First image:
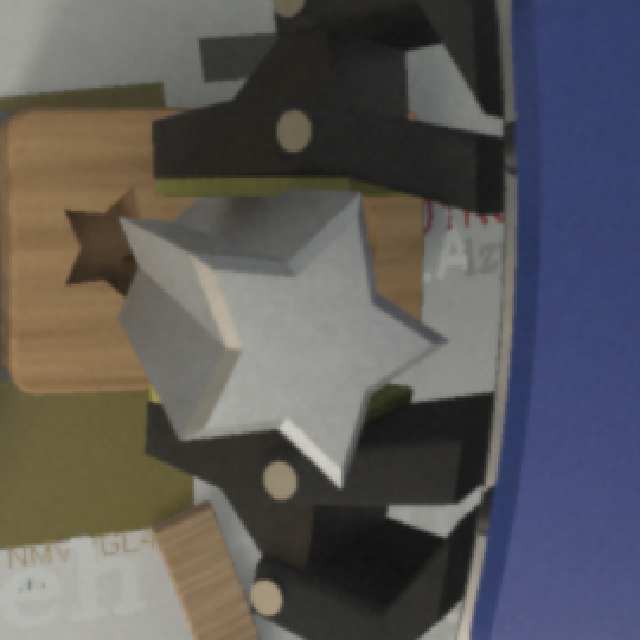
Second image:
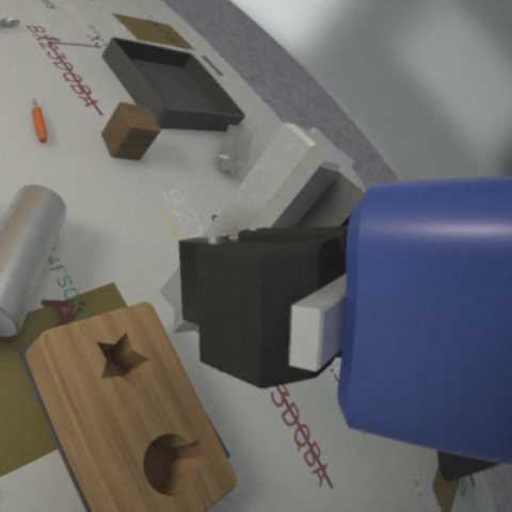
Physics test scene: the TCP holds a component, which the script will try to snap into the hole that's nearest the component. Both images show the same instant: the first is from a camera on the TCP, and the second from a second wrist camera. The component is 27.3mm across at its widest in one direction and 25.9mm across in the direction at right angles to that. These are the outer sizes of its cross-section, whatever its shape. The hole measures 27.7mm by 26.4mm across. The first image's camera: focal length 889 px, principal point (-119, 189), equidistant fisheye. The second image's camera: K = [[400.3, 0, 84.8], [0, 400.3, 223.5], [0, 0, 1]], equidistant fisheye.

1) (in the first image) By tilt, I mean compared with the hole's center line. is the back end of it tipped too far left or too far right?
left
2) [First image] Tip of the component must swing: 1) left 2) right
1
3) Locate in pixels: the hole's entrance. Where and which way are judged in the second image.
(122, 359)
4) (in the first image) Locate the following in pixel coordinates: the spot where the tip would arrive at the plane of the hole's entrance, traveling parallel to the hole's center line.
(114, 246)
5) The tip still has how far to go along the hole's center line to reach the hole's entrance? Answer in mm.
52.8 mm
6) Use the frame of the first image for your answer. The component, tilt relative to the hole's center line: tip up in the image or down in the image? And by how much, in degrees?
Up, 1°
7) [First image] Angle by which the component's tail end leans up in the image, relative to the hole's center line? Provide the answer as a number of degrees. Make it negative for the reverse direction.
-1
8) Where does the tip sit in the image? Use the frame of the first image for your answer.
(184, 266)
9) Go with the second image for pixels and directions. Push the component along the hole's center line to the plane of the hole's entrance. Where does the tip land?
(122, 359)
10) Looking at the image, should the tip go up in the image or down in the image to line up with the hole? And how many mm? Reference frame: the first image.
0.0 mm
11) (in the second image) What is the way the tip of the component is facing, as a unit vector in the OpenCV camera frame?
[-0.32, 0.67, 0.66]
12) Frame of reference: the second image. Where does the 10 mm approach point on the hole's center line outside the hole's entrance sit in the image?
(133, 353)
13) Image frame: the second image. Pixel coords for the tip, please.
(192, 313)
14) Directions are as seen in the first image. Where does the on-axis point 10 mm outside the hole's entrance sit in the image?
(125, 249)
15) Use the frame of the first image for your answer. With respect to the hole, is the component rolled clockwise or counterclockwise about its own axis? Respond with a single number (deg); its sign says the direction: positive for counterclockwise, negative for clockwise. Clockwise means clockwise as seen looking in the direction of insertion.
-1
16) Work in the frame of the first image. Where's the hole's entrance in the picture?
(115, 246)
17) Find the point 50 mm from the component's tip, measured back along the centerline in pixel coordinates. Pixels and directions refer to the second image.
(280, 215)
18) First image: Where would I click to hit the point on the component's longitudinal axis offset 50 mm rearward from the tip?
(253, 309)
